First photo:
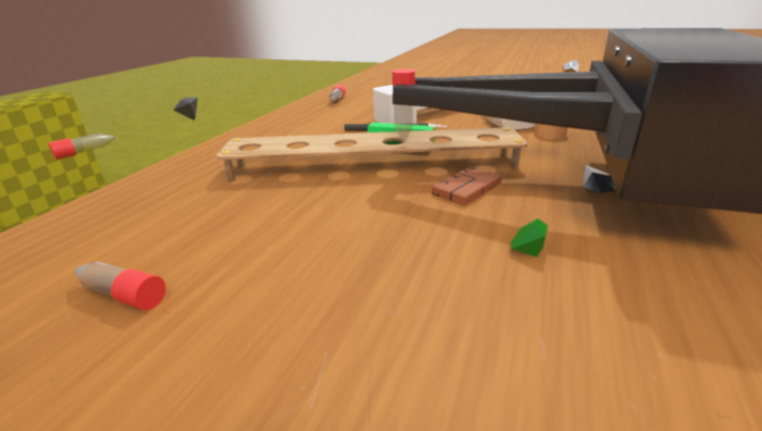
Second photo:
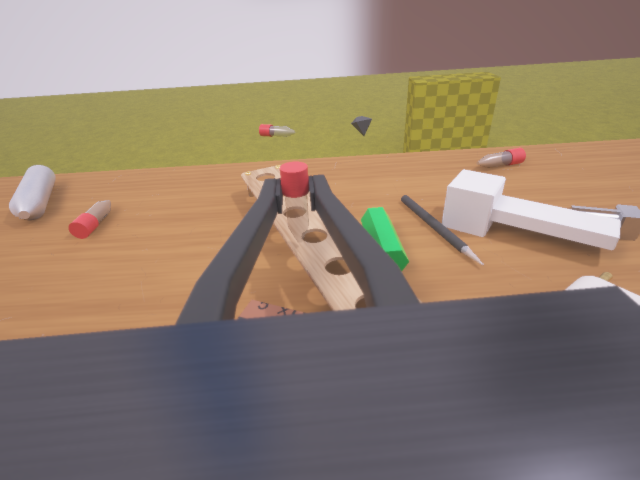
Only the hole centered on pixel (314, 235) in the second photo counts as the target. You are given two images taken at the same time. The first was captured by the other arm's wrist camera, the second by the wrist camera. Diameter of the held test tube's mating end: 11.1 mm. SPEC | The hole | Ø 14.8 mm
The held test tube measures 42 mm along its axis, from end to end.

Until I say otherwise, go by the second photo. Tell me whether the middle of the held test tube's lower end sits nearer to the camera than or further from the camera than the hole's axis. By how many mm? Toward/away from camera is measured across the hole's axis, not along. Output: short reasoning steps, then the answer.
The second photo: bottom at [299, 241], hole at [314, 235]
The first photo: bottom at [403, 141], hole at [393, 141]
Let g be the gap along the axis, d the offset away from the second photo's camera, and s the offset to the right in the second photo
s ≈ -8.2 mm
In the second photo it looks -2.4 mm out along the axis: 0.84 g + 0.55 d + 0.01 s = -2.4
In the first photo it looks 6.5 mm across the axis (right is positive): -0.96 d + 0.29 s = 6.5
Solving: g = 3.3 mm, d = -9.2 mm
=> nearer, 9.2 mm
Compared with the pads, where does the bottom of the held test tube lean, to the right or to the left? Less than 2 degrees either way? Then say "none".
none
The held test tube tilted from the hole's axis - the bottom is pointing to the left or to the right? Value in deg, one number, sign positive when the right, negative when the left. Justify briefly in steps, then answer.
Bottom at [299, 241]
30 mm back along its center line: [295, 190]
If it were straight, that would be at [294, 190]
The difference has a component of 0.9 px to the right
At about 2.04 px/mm, that's 0.9 / 2.04 = 0.4 mm
Its tail end leans asin(0.4 / 30) = 1° that way, so its bottom points to the left
=> -1
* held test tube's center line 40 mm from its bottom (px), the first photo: [403, 74]
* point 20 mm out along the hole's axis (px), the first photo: [392, 110]
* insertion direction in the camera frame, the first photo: [0.03, 0.88, 0.48]
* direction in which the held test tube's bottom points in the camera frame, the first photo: [0.03, 0.88, 0.47]
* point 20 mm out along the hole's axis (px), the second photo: [312, 204]
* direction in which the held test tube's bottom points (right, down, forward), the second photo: [0.04, 0.84, 0.55]
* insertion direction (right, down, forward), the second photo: [0.06, 0.83, 0.55]
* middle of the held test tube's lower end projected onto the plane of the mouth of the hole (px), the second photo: [300, 246]
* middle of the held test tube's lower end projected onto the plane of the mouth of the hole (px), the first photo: [403, 146]
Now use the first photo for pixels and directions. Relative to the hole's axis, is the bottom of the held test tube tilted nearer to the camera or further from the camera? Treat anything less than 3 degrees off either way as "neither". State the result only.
neither
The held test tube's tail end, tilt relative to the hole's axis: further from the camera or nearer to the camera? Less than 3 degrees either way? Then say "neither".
neither
